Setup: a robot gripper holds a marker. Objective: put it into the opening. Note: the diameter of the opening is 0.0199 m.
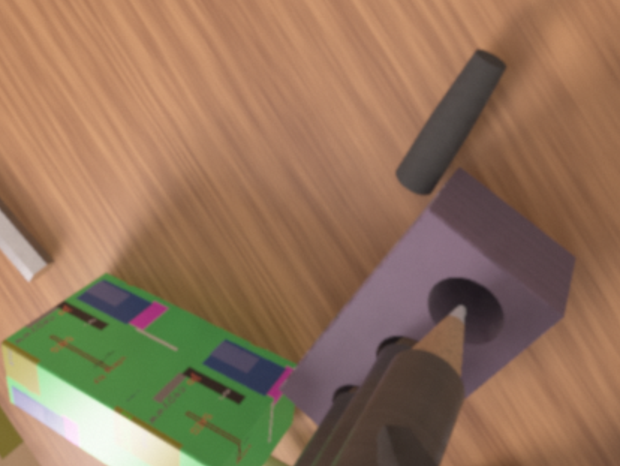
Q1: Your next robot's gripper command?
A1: It's lined up and straight, so slide it straight in.
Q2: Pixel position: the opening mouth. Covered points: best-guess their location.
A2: (464, 311)
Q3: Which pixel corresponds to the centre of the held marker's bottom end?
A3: (461, 308)
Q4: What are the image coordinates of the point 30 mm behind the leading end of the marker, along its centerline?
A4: (423, 388)
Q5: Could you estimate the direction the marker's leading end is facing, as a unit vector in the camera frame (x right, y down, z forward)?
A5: [0.45, -0.32, 0.84]
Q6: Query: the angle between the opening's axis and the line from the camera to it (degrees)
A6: 38°
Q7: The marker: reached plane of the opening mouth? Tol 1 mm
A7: yes
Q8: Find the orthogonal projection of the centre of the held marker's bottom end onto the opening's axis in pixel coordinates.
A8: (464, 311)
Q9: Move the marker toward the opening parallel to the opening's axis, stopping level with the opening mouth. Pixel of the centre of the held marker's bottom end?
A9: (461, 308)
